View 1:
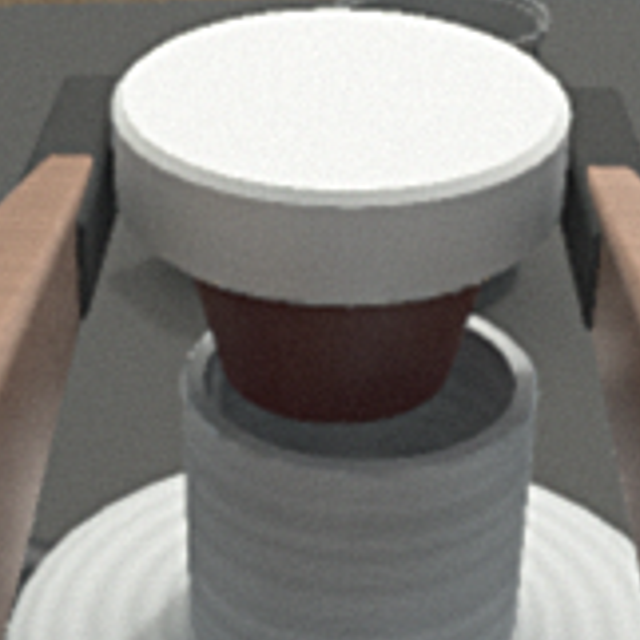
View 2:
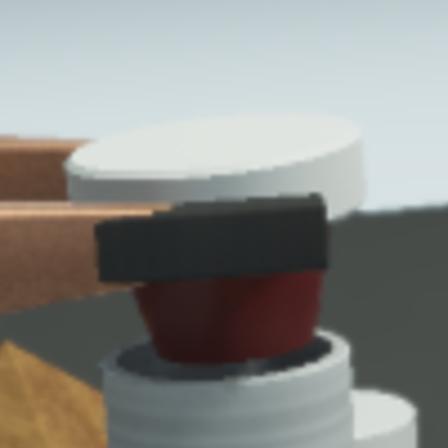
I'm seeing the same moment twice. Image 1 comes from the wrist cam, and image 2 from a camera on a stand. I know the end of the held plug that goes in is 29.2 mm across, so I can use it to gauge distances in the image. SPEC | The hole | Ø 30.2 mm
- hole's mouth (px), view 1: (359, 374)
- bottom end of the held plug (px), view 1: (336, 359)
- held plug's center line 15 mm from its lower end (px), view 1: (338, 224)
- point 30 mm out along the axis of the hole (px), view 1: (368, 85)
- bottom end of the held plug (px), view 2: (236, 343)
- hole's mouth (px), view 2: (225, 353)
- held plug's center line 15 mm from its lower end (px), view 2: (223, 239)
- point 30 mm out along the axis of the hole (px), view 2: (210, 140)
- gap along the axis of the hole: 0.7 mm
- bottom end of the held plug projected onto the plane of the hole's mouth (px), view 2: (236, 348)
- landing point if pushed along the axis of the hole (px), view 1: (336, 365)

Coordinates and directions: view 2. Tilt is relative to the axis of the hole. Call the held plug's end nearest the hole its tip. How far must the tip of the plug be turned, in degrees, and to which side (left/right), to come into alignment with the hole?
2.7 degrees, left

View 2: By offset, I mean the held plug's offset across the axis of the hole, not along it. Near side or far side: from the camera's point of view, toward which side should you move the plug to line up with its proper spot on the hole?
Near side
